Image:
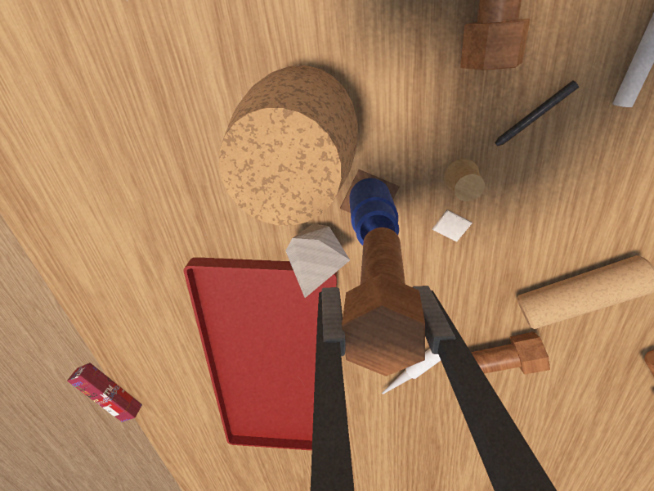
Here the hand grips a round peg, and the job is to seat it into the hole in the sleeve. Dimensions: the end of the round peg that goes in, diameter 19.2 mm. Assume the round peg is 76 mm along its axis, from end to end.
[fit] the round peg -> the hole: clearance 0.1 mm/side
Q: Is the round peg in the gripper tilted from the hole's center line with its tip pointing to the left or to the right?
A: Right

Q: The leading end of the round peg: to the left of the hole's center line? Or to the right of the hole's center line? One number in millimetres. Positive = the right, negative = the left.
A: +0.8

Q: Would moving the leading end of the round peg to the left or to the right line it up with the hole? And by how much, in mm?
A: 0.8 mm left
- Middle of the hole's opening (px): [377, 230]
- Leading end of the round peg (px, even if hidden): [381, 242]
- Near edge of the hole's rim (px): [373, 215]
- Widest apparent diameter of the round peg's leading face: 29 px
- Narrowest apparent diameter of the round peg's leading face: 25 px
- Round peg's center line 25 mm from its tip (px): [382, 267]
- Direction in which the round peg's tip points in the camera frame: [0.12, -0.47, 0.88]
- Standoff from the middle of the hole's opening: 14.7 mm
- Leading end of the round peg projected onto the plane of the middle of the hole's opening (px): [378, 230]
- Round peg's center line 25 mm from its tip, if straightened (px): [387, 266]
